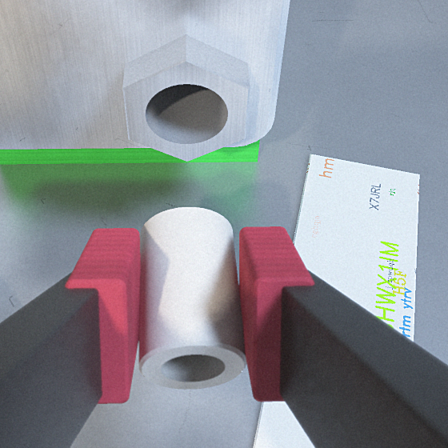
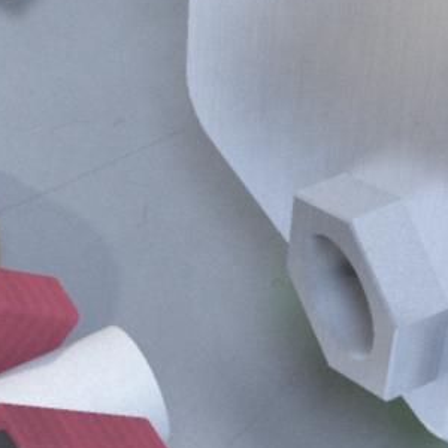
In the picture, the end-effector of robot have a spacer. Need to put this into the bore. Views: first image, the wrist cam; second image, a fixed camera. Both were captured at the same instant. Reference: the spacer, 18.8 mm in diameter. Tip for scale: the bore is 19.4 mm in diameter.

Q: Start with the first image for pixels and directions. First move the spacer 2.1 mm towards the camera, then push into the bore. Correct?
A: No. Swing the spacer's tail end 2° left, pivoting on its leading end. Then make that move, and guide it straight in.
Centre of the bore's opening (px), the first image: x=186, y=115
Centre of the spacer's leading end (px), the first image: x=186, y=235
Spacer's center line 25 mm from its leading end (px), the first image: x=192, y=352
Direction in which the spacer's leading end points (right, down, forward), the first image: [-0.05, -0.74, 0.67]
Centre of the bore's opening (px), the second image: x=338, y=297
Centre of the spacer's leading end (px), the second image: x=135, y=387
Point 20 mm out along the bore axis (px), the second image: x=217, y=346
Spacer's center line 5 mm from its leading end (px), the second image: x=104, y=401
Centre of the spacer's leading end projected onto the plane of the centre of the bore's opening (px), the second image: x=336, y=305
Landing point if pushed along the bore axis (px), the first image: x=185, y=122
